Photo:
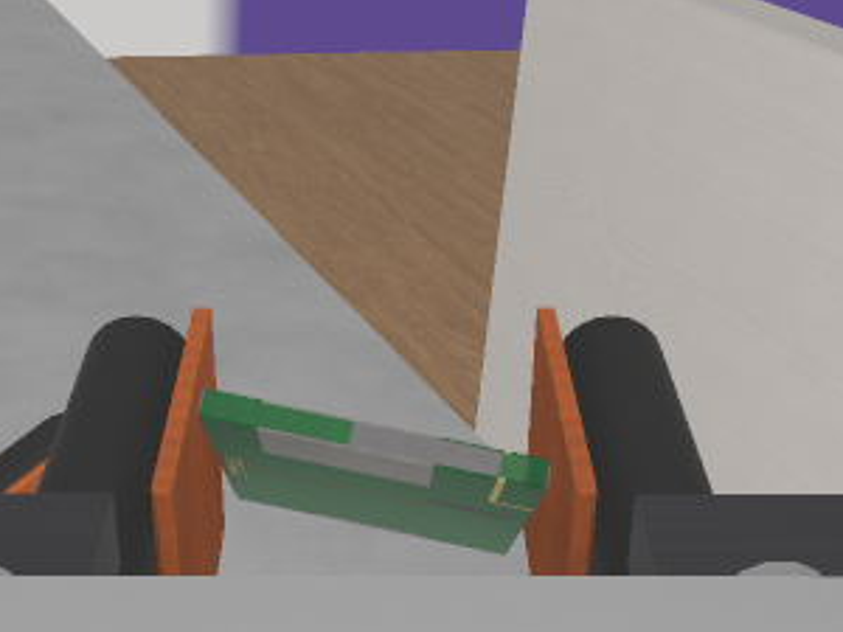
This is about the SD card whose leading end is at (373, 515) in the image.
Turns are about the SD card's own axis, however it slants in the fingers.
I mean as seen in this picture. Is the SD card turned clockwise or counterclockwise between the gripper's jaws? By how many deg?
12° clockwise

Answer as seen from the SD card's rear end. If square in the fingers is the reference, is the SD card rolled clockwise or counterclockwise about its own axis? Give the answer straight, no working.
Clockwise
